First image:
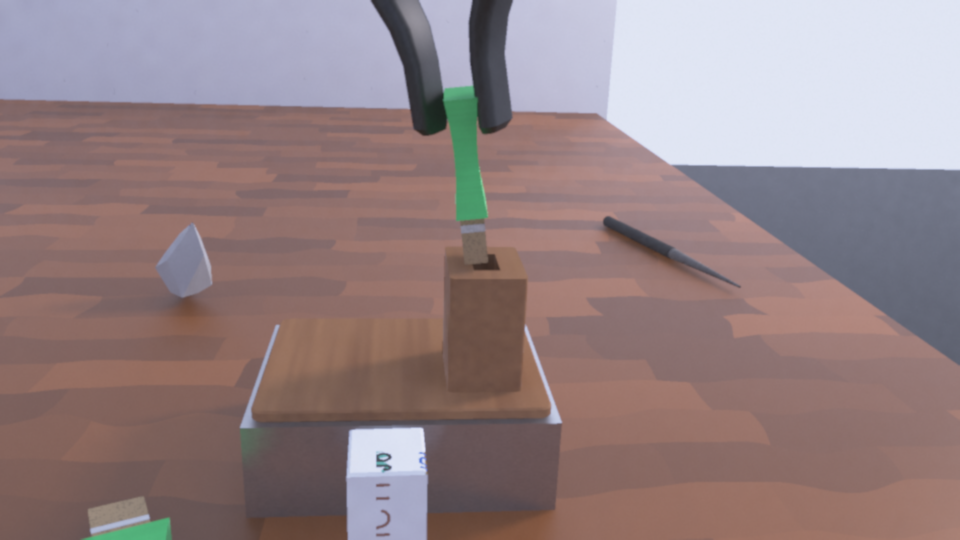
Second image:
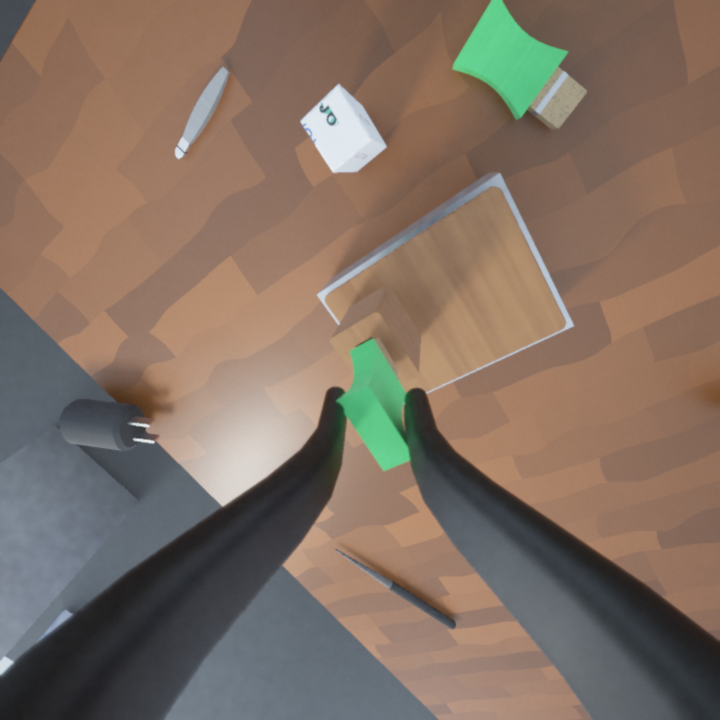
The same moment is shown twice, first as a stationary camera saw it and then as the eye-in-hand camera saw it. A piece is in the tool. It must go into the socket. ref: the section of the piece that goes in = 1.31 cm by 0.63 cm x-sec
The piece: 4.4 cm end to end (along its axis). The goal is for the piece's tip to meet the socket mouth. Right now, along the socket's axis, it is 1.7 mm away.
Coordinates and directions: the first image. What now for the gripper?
Swing the piece's rear end 7.1° right, pivoting on its leading end. Roll it 3.5° counterclockwise, as seen from its rear end. Move the piece 2.5 mm right. Then guide it straight in.
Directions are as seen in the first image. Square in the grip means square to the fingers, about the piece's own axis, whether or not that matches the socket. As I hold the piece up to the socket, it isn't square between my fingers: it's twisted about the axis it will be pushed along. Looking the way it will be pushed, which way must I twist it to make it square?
Clockwise
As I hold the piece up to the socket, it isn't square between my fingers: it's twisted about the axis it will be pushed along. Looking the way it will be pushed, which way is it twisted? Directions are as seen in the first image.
Counterclockwise
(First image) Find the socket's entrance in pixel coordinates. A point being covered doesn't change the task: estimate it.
(484, 261)
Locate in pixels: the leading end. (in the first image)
(475, 255)
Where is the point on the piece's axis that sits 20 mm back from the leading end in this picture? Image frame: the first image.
(468, 184)
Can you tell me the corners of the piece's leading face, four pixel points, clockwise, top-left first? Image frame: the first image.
(464, 249), (485, 247), (487, 262), (465, 264)
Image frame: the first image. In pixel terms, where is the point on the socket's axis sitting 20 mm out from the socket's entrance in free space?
(487, 190)
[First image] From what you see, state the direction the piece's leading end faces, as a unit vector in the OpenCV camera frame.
[0.09, 0.93, 0.35]
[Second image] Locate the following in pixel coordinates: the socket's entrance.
(374, 357)
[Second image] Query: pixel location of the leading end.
(380, 356)
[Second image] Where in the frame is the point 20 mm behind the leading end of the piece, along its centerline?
(378, 383)
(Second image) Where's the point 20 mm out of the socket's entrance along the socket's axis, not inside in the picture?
(365, 387)
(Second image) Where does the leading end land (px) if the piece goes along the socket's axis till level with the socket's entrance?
(380, 354)
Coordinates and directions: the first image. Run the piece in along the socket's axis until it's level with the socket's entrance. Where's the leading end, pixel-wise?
(475, 261)
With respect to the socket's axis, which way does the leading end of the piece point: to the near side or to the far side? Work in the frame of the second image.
far side
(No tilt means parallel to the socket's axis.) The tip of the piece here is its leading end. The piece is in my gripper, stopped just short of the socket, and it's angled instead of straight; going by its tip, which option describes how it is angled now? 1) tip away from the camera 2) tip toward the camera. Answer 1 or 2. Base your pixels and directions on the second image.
1
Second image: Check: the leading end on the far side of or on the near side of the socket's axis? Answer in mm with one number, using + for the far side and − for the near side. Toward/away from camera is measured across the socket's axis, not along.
-1.7
